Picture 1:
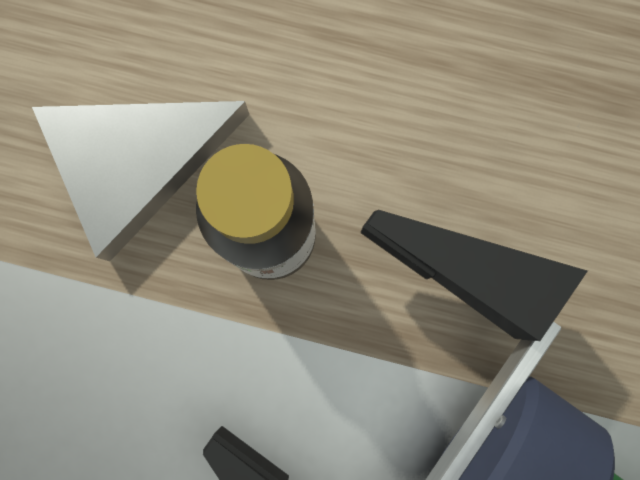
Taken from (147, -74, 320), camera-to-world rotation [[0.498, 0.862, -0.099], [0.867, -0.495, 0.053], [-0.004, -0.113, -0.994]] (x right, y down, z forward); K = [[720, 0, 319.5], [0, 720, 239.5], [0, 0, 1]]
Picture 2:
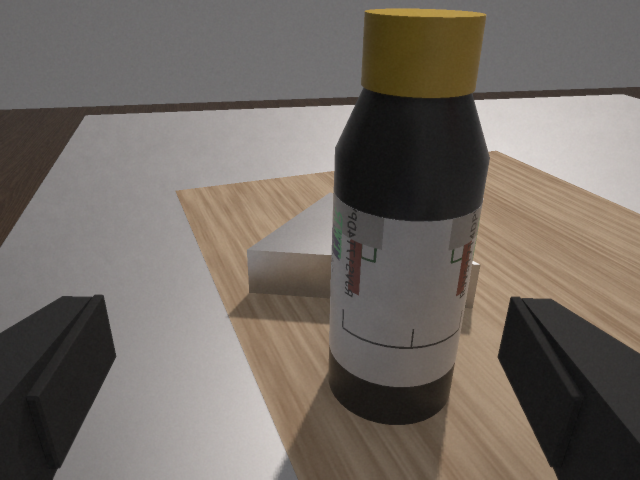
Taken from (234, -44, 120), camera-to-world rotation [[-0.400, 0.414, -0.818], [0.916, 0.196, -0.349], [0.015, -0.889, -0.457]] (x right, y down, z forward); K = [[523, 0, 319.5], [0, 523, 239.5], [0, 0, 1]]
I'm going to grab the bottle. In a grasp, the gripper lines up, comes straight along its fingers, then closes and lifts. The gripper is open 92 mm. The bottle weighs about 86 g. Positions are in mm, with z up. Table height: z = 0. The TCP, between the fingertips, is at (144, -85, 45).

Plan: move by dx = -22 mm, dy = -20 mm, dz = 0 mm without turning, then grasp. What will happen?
A finger hits the bottle on the way in.

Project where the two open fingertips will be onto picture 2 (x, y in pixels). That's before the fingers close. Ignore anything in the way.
(113, 264) and (439, 266)

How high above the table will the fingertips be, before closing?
46 mm
